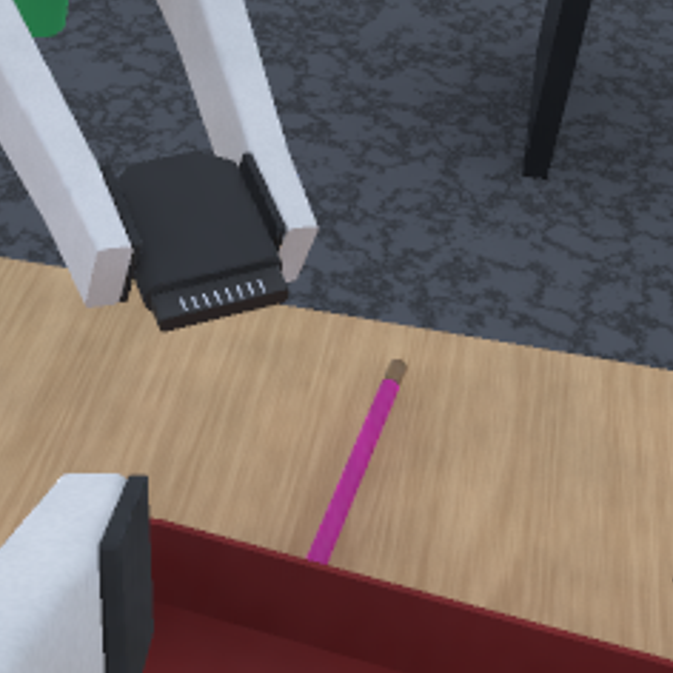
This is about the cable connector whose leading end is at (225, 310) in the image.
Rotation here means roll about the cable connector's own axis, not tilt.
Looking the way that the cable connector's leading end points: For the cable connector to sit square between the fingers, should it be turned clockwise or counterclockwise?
Counterclockwise
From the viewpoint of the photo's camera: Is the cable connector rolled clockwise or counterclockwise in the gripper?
Counterclockwise
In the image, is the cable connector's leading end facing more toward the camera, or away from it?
Toward
